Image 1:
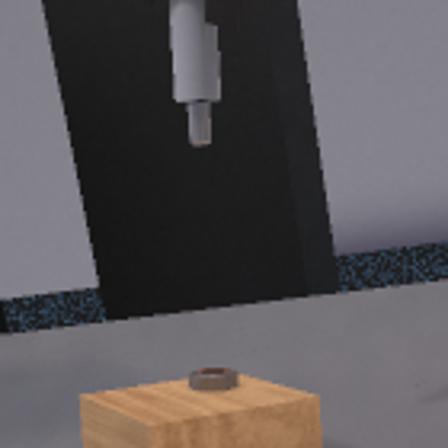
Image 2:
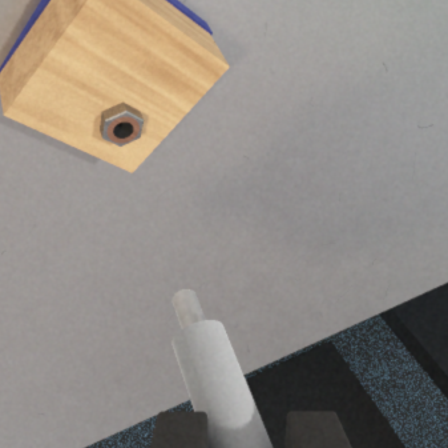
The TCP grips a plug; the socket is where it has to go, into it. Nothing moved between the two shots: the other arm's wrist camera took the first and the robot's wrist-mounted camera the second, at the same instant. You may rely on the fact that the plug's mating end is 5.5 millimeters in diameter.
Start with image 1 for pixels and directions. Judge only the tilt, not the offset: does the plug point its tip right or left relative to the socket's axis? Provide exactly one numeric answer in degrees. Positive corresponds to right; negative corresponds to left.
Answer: 0

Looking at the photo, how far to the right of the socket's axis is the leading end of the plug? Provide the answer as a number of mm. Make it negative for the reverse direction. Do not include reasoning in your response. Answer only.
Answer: 0.1

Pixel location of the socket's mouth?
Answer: [213, 371]

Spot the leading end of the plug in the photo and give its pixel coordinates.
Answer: [201, 145]

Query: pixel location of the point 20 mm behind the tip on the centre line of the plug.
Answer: [196, 63]

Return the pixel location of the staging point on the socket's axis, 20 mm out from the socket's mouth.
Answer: [209, 295]

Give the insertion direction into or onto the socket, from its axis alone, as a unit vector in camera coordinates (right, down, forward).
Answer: [0.04, 0.99, 0.17]

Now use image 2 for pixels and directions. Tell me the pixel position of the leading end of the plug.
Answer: [182, 294]

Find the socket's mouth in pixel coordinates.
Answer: [123, 130]

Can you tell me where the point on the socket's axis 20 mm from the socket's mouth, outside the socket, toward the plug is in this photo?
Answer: [140, 177]

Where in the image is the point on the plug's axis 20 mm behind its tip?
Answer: [211, 373]

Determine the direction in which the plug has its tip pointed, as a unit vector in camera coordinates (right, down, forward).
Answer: [-0.32, -0.73, 0.60]

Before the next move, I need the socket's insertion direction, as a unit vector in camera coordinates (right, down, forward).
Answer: [-0.31, -0.73, 0.60]

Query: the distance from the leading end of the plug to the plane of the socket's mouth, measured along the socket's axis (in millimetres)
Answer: 58.1

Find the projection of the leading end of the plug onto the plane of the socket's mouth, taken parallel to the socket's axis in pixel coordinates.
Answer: [123, 130]

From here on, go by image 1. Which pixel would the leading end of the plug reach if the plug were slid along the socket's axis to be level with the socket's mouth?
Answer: [213, 371]
